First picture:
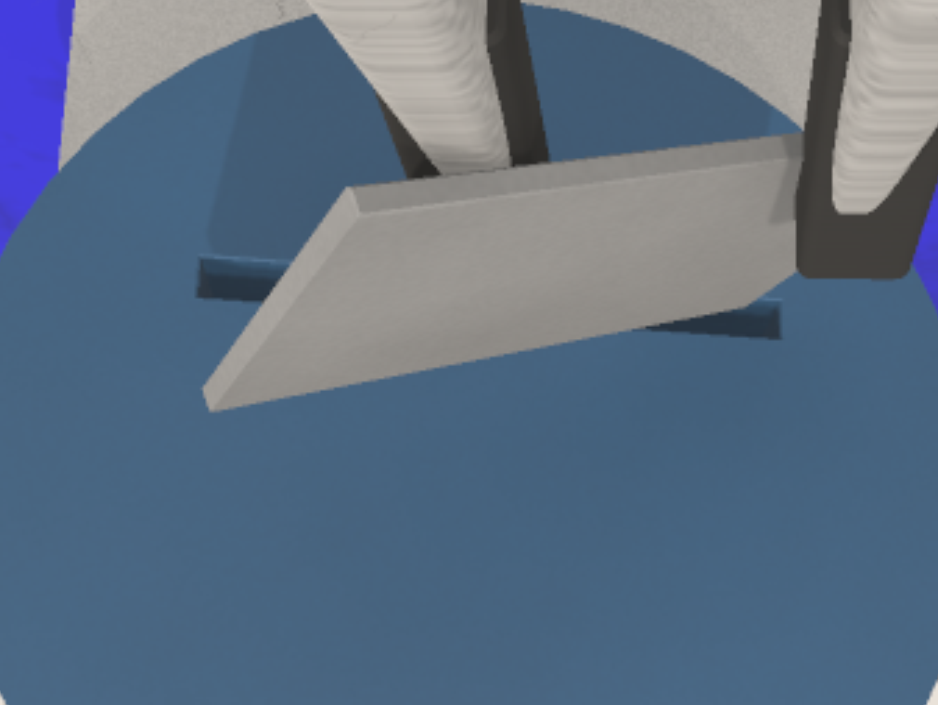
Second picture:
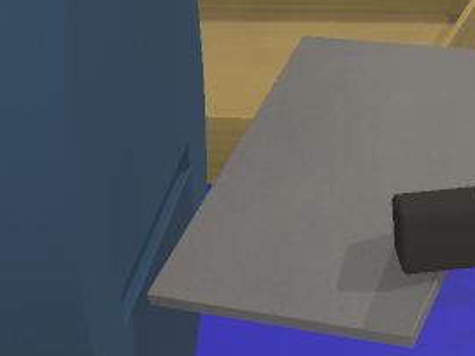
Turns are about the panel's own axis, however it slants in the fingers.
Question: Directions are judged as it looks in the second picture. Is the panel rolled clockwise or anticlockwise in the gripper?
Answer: Anticlockwise
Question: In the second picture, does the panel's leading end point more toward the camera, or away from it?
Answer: Away
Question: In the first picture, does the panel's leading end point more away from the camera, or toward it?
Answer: Away
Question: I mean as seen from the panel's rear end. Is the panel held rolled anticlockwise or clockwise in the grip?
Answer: Anticlockwise
